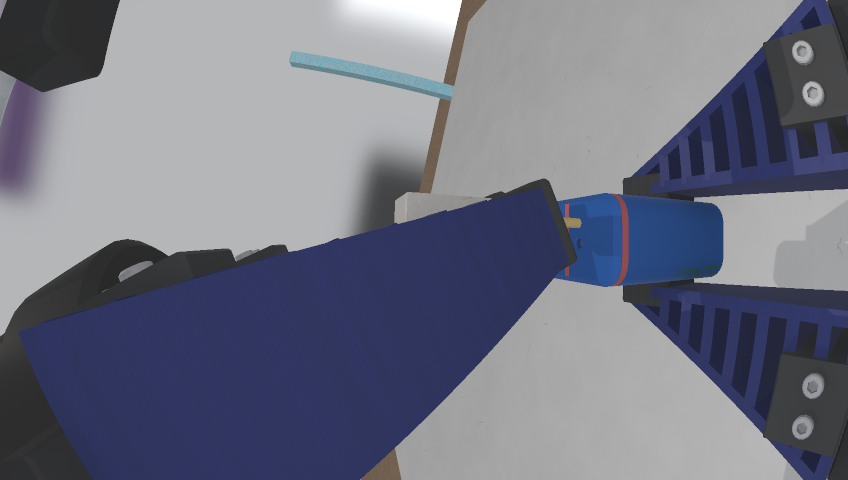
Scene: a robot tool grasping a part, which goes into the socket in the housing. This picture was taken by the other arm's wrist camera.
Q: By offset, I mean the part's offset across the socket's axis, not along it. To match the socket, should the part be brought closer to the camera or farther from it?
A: Farther
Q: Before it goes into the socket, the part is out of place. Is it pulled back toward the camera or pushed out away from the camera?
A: Pulled back
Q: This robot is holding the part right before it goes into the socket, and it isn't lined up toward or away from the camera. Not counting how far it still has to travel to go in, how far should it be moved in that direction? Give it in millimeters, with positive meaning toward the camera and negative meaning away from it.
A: -8 mm
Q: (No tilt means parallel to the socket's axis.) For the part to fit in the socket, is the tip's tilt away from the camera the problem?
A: Yes
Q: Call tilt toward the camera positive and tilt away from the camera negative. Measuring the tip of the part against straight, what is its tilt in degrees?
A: -2°
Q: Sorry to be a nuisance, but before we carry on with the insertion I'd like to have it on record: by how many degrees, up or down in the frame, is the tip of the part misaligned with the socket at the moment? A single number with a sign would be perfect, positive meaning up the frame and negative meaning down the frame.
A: -2°
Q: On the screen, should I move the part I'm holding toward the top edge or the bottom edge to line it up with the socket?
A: bottom
